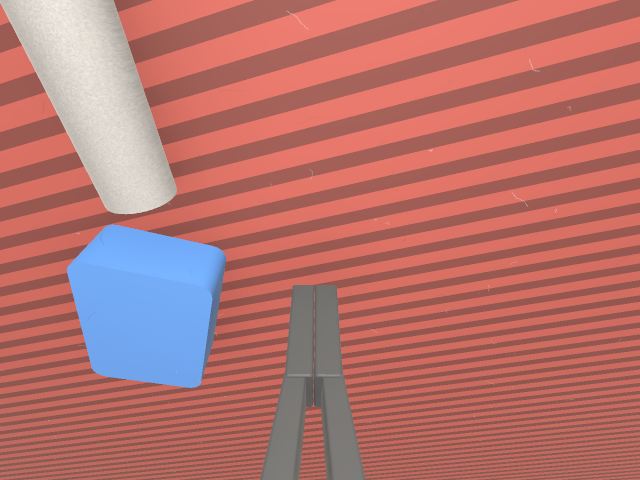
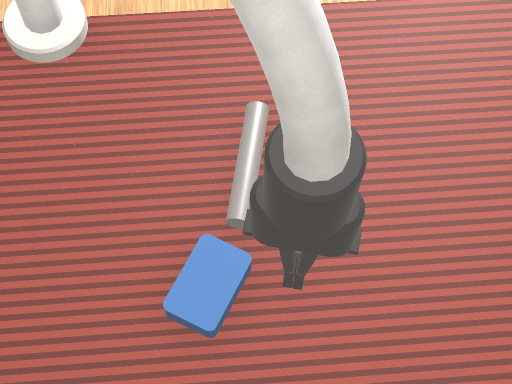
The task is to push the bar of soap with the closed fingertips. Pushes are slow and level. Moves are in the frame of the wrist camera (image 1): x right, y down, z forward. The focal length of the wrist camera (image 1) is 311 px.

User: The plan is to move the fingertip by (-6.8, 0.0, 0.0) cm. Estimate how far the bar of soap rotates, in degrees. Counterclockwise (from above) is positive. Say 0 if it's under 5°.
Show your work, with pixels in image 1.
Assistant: The push goes from (314, 301) to (157, 302).
In image 1, it goes mostly left.
The center of mass is at (156, 316). Projected to the push's height, it's at (149, 329).
The push's line passes above the center of mass.
Pushing left, above the center of mass, turns it counterclockwise.
Answer: 28

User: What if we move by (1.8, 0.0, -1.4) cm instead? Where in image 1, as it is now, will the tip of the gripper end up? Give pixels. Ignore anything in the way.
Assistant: (359, 309)

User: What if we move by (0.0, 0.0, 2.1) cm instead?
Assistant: (315, 293)
